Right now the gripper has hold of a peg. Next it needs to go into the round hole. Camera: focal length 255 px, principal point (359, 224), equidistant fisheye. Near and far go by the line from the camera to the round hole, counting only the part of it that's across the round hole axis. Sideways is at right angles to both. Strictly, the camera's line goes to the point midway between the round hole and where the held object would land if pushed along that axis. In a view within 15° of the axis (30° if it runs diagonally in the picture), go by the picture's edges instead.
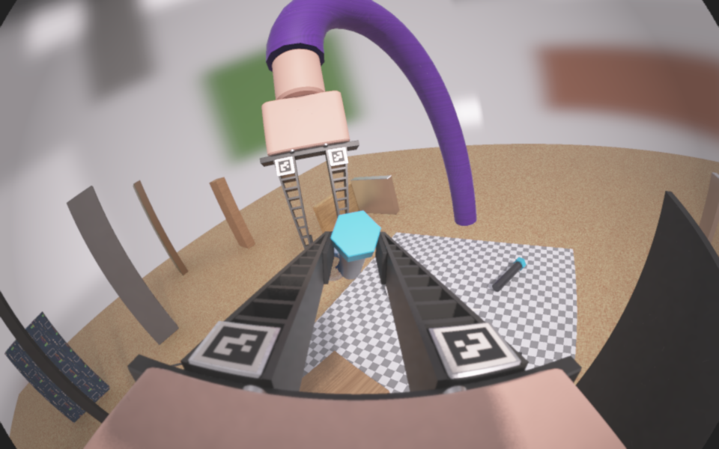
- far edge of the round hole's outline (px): (337, 276)
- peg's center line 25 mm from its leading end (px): (351, 263)
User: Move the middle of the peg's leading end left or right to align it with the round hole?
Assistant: left
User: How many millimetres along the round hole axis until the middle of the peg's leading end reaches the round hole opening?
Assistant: Unclear when looking along the axis: roughly 0 to 10 mm. A look from the side would help.
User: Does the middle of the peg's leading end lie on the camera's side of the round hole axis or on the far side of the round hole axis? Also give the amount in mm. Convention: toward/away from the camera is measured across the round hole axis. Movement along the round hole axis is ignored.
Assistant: 7.3 mm to the far side
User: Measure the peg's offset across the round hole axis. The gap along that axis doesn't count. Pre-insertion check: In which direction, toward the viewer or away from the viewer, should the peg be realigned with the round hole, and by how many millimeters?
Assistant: Toward the viewer, 7.3 mm
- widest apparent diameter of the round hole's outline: 21 px
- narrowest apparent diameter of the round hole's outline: 20 px
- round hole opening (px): (332, 267)
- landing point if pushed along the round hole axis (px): (349, 267)
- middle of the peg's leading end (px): (350, 269)
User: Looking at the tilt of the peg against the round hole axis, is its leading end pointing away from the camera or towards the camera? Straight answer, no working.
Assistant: away
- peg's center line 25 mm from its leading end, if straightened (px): (354, 276)
